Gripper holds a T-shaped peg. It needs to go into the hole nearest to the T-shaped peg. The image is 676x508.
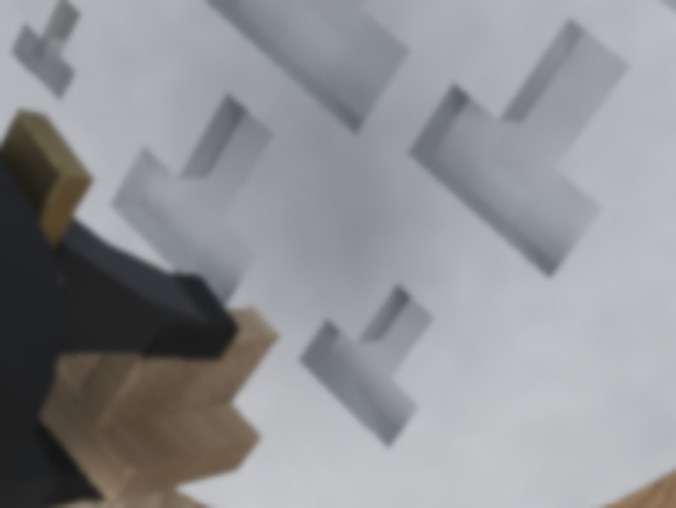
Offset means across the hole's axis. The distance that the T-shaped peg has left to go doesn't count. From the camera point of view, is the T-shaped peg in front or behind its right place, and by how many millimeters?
Behind, 2.1 mm
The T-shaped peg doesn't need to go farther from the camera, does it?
No, it doesn't.
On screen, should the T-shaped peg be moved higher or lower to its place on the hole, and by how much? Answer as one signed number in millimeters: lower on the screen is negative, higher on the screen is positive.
-1.3 mm
